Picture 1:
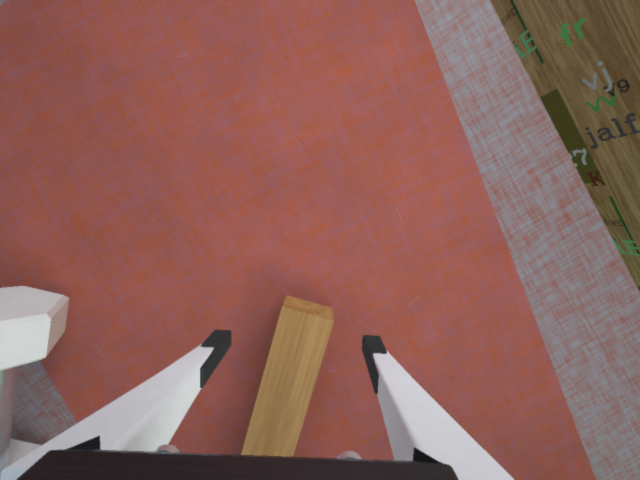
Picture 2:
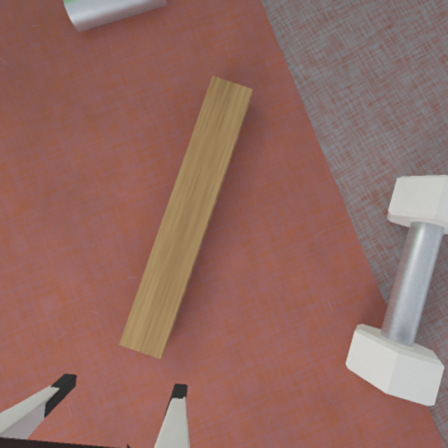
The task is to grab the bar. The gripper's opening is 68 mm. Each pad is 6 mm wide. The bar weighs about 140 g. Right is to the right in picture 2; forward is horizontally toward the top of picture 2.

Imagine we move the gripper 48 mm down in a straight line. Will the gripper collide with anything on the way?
No
